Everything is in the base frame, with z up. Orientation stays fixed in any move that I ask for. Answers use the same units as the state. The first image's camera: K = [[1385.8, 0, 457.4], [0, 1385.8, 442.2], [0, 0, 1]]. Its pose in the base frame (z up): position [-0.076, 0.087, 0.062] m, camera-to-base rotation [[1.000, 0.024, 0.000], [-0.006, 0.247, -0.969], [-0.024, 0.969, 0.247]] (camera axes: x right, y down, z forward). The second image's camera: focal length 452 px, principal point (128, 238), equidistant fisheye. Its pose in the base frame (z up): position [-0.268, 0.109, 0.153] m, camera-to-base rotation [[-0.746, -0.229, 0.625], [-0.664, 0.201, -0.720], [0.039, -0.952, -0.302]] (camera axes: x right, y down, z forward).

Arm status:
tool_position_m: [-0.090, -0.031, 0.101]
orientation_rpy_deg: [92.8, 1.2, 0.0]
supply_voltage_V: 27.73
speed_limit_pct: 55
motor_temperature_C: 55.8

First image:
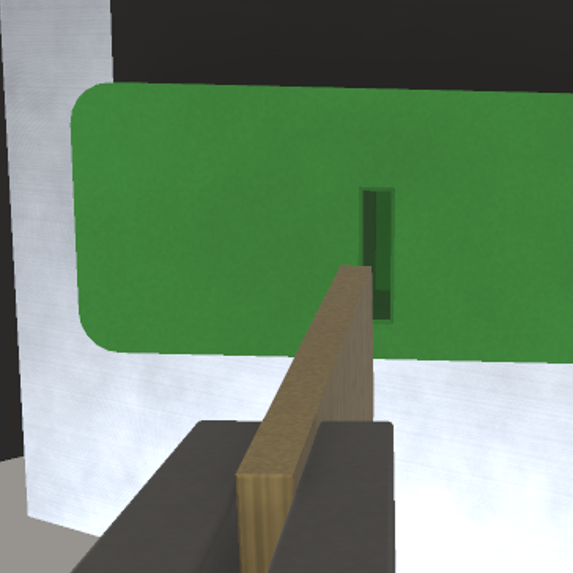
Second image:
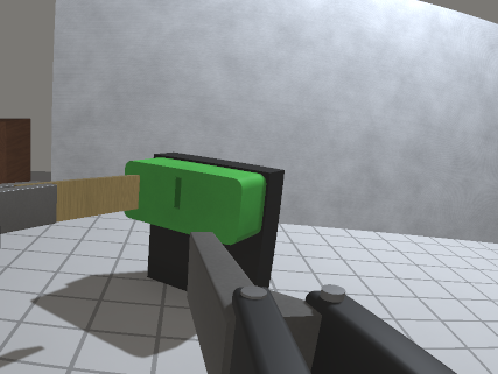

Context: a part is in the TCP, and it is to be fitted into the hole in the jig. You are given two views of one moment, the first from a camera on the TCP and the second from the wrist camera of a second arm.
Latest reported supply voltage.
27.73 V

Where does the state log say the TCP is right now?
[-0.090, -0.031, 0.101]
